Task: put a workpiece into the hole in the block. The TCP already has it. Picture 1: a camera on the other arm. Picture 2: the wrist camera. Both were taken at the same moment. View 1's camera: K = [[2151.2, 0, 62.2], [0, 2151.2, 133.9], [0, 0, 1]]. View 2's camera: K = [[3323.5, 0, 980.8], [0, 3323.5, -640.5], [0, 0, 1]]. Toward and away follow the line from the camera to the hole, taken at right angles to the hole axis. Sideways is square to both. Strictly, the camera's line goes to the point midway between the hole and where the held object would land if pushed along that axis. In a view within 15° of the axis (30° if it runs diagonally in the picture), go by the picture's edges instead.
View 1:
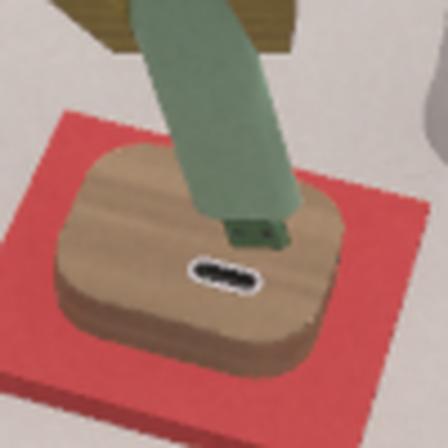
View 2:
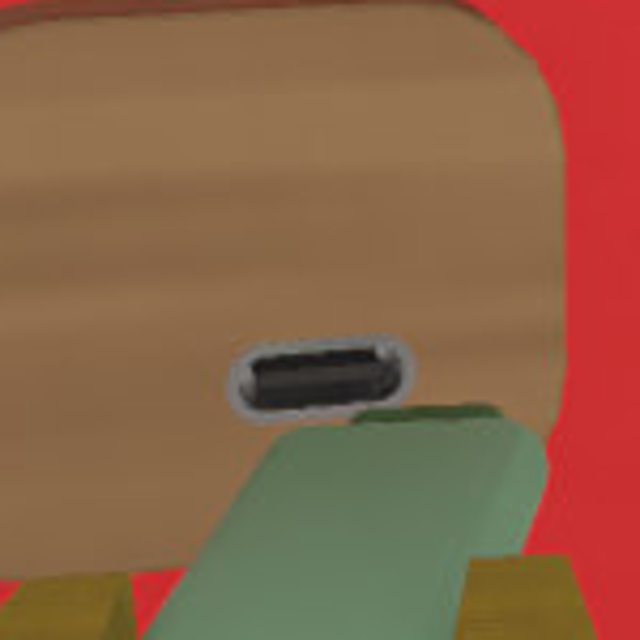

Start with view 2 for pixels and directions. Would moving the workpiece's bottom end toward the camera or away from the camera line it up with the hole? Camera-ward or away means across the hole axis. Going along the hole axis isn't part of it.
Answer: toward
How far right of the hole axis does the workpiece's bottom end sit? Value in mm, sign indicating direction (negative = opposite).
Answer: 3.6
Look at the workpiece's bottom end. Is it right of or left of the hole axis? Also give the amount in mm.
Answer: right, 3.6 mm
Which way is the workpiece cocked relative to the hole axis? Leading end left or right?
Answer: right
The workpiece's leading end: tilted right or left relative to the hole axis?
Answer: right
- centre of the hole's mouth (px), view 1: (225, 276)
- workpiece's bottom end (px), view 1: (260, 243)
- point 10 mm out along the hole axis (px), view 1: (230, 227)
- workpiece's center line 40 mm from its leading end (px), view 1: (186, 12)
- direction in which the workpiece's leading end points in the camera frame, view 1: [0.28, 0.71, 0.65]
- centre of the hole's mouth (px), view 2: (322, 378)
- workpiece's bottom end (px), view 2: (427, 428)
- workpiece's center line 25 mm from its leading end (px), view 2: (340, 595)
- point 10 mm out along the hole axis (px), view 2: (345, 427)
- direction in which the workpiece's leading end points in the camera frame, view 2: [-0.01, 0.03, 1.00]
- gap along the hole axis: 9.3 mm
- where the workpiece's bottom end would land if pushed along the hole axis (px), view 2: (402, 383)
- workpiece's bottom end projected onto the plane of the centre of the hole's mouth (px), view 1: (255, 288)
